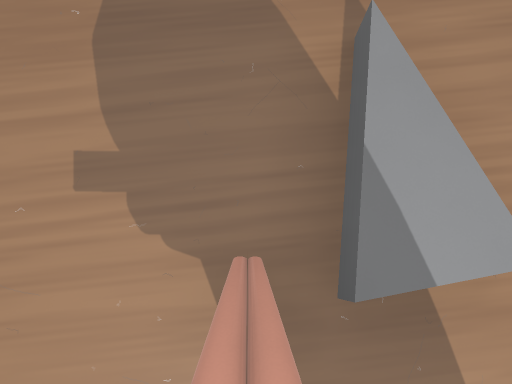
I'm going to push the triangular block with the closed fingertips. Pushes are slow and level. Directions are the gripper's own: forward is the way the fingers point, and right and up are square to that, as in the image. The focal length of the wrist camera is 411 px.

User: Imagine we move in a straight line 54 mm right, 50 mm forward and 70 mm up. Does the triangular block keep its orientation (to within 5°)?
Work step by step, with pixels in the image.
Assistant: The push goes from [247, 271] to [375, 65].
In the image, it goes mostly up.
The center of mass is at [407, 187].
The push's line passes left of the center of mass.
Pushing up, left of the center of mass, turns it clockwise.
Answer: No

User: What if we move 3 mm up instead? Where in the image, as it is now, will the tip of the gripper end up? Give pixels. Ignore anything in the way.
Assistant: [247, 263]

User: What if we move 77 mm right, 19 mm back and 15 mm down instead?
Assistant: [462, 337]

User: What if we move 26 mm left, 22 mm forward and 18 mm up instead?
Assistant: [184, 203]

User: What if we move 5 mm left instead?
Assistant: [234, 271]

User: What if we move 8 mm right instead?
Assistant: [267, 271]
